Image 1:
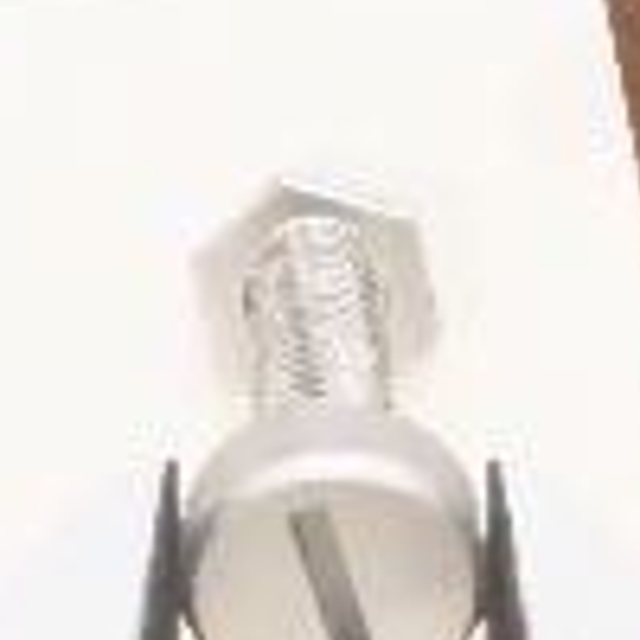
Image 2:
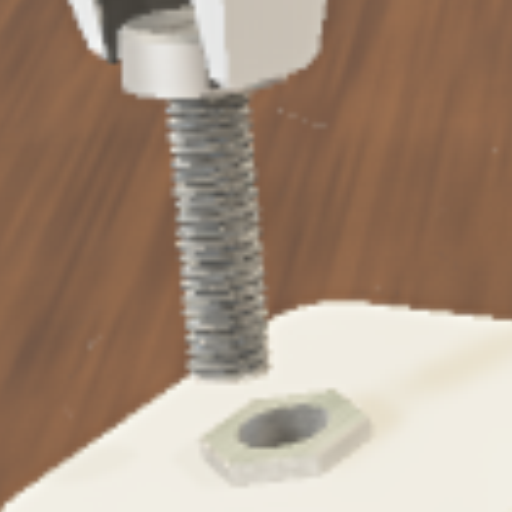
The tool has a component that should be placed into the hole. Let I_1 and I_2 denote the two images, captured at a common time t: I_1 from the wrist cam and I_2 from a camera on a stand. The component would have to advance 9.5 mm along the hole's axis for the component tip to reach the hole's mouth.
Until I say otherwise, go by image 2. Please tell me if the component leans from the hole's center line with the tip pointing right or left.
Left
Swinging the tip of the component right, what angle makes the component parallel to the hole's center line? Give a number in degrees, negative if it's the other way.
+8
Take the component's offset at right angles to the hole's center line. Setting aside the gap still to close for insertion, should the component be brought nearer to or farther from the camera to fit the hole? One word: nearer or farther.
farther
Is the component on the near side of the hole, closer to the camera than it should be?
Yes
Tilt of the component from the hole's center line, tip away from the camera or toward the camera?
Toward
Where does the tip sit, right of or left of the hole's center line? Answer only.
Left
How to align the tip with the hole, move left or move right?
Right
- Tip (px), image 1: (314, 272)
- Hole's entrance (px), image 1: (315, 304)
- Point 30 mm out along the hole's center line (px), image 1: (314, 441)
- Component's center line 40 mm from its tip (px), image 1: (333, 576)
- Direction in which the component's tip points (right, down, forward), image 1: [-0.04, -0.53, 0.84]
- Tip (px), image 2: (230, 373)
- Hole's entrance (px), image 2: (283, 426)
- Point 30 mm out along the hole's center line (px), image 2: (232, 194)
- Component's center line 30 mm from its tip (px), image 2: (209, 122)
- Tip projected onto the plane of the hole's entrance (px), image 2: (247, 445)
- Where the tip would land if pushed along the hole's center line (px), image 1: (315, 236)
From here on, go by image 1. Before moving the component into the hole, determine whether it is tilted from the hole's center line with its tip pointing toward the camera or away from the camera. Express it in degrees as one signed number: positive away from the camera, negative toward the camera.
-10
